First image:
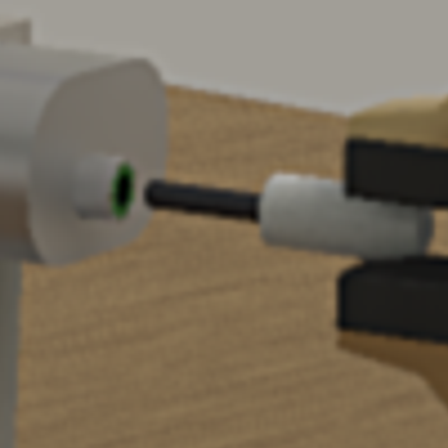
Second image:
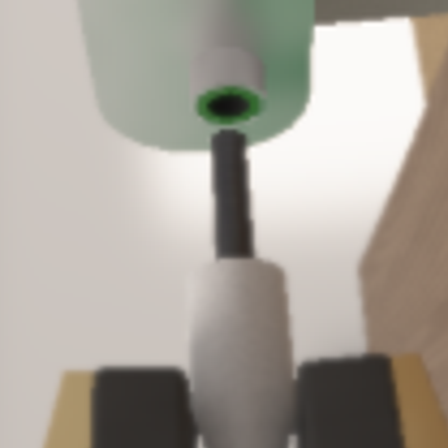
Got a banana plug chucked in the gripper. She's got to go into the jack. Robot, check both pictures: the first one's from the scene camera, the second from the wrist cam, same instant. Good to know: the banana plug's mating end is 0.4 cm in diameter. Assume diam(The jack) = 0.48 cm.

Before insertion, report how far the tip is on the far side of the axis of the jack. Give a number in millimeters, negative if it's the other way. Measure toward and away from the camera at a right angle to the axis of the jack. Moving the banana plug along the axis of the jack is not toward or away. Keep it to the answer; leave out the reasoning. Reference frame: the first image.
-1
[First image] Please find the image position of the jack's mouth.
[122, 190]
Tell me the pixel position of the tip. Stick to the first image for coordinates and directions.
[147, 193]
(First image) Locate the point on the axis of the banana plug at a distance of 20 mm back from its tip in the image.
[288, 212]
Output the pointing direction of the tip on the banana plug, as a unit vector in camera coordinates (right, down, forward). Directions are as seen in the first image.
[-0.88, -0.11, 0.47]
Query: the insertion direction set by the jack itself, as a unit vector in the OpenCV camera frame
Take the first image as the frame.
[-0.88, -0.11, 0.47]
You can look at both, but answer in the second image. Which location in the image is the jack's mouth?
[228, 105]
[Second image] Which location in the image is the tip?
[228, 135]
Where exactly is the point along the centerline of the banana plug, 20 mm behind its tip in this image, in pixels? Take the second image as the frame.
[237, 296]
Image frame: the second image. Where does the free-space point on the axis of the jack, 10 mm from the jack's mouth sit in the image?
[232, 179]
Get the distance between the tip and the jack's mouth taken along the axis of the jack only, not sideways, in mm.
4
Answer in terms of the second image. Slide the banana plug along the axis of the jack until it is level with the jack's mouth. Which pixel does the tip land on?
[226, 108]
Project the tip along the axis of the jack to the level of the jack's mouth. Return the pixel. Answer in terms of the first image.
[121, 190]
